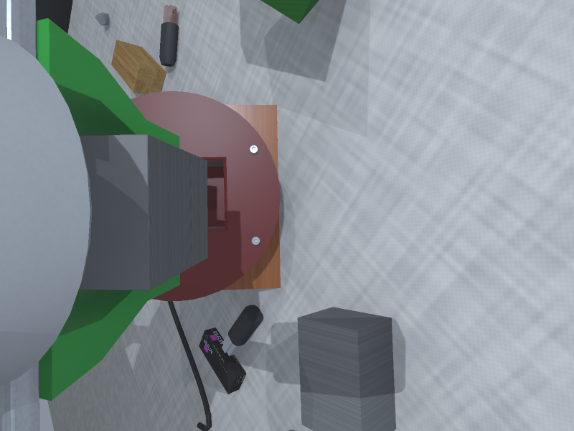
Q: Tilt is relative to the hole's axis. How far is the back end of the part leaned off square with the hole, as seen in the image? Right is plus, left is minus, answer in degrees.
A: -8°
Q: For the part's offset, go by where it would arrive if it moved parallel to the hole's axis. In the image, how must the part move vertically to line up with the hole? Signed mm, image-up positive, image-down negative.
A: +8 mm
